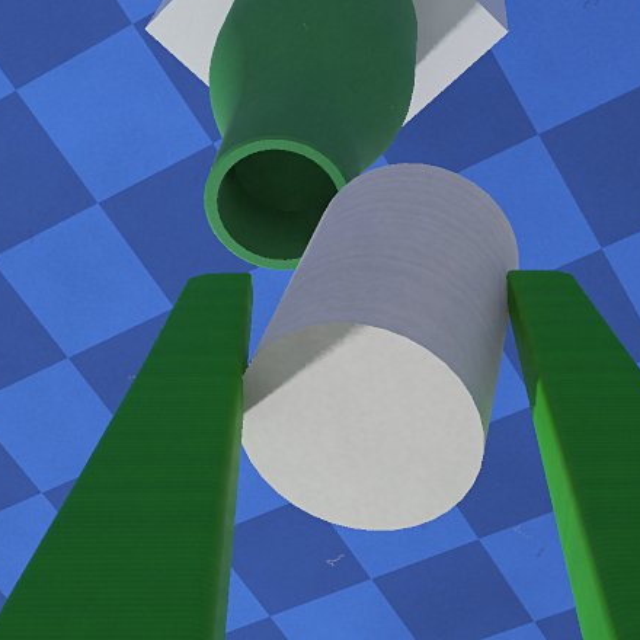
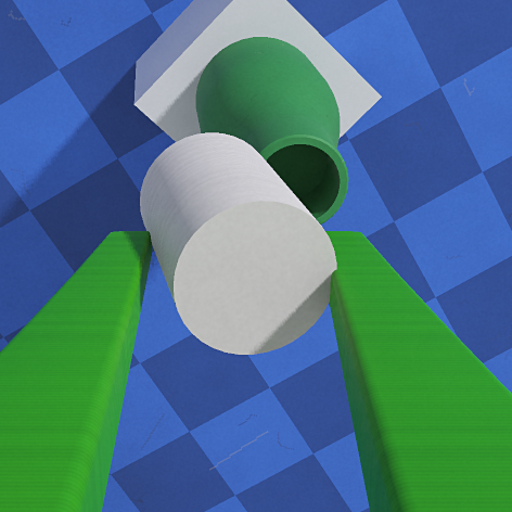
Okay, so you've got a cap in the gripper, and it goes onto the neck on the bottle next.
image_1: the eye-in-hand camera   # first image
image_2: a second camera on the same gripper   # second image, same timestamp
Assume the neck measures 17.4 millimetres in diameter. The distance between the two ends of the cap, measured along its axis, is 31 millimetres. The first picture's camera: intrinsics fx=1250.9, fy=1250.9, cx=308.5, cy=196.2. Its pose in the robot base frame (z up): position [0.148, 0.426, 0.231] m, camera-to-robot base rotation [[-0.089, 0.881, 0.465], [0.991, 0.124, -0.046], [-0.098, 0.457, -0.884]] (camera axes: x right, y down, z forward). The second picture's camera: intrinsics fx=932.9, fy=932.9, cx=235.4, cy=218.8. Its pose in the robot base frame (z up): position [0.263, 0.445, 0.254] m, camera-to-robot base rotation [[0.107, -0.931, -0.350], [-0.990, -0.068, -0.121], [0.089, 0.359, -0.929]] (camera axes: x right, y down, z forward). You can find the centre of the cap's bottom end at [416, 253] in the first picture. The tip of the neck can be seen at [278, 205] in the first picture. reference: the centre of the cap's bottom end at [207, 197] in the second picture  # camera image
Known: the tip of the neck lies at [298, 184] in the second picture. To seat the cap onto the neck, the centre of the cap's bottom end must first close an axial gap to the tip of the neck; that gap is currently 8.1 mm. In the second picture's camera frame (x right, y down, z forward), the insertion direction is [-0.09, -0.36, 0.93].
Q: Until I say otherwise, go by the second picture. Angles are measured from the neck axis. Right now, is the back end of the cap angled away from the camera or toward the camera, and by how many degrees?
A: Away from the camera, 2.8 degrees
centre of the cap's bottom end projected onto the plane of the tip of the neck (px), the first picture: [418, 218]
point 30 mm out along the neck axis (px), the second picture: [331, 254]

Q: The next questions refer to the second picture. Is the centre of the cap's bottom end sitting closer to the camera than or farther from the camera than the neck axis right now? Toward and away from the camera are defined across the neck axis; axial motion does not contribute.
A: closer
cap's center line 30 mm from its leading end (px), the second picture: [253, 275]
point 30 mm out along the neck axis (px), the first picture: [240, 356]
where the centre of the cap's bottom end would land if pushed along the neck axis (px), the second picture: [204, 181]
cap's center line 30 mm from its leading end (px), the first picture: [360, 421]
